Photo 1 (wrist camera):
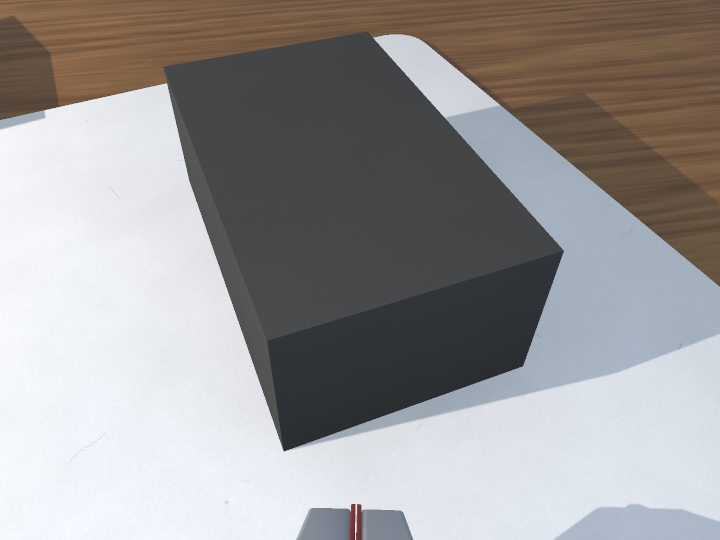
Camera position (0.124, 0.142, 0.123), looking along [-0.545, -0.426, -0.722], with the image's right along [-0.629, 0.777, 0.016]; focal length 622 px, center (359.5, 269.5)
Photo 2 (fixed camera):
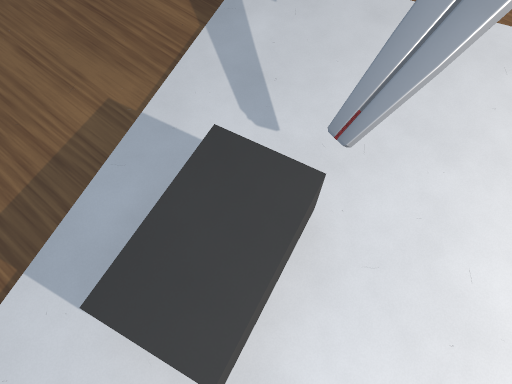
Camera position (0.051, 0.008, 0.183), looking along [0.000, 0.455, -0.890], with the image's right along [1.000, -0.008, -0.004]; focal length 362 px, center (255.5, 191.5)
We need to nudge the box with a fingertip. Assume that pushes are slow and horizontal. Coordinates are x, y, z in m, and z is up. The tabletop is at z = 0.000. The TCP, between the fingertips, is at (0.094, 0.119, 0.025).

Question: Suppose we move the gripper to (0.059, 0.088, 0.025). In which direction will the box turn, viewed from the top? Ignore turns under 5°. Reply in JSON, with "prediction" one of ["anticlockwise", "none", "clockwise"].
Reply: {"prediction": "none"}
